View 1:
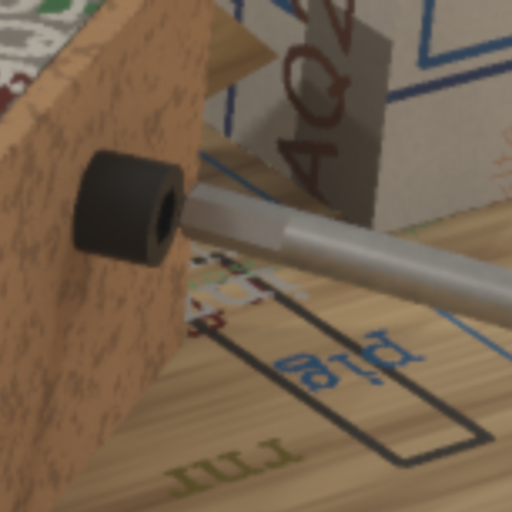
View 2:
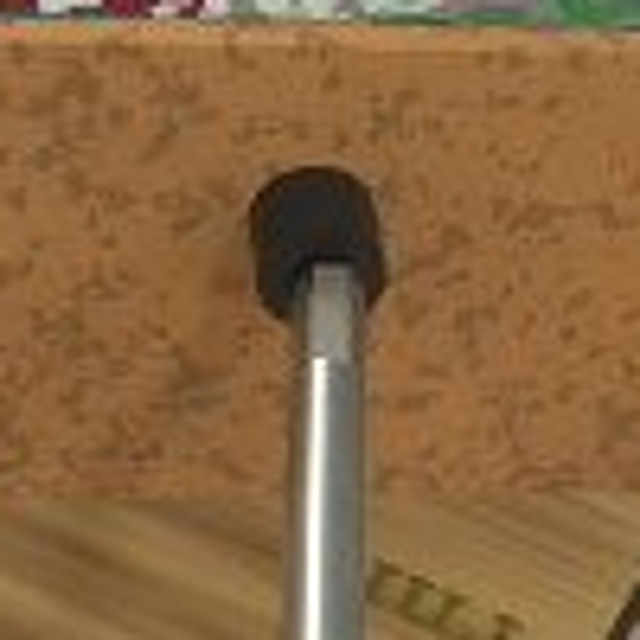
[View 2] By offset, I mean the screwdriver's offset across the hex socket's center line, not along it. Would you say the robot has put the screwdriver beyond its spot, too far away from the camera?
No

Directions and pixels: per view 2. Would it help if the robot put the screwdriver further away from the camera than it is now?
Yes

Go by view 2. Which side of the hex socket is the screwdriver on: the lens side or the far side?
the lens side

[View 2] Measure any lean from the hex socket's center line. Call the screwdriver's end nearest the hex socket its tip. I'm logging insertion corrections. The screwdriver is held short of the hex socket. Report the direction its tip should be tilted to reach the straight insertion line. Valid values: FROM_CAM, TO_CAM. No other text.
TO_CAM

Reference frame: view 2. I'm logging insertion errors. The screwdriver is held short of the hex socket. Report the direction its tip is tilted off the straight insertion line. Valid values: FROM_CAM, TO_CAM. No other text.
FROM_CAM

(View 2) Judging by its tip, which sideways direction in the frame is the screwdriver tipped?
Right

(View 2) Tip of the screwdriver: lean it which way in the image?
Left

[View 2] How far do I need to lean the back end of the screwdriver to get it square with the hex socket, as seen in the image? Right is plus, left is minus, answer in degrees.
7°
